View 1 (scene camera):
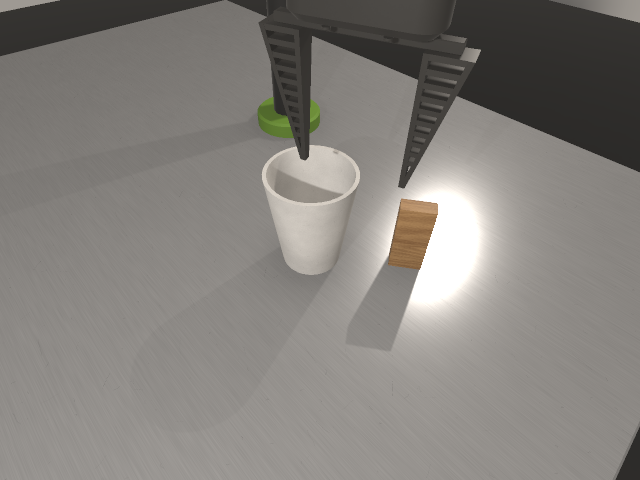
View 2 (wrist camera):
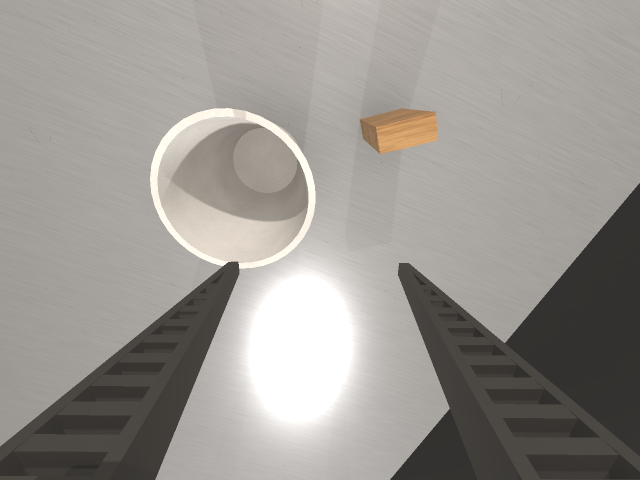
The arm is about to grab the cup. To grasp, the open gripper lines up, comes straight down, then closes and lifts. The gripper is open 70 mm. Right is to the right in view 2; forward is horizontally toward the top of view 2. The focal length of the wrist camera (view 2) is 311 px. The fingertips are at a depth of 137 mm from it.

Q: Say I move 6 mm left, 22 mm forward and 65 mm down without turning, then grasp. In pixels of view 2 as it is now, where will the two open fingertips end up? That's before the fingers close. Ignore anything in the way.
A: (251, 182) and (367, 183)

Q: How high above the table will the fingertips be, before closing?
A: 68 mm

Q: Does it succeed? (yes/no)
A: yes
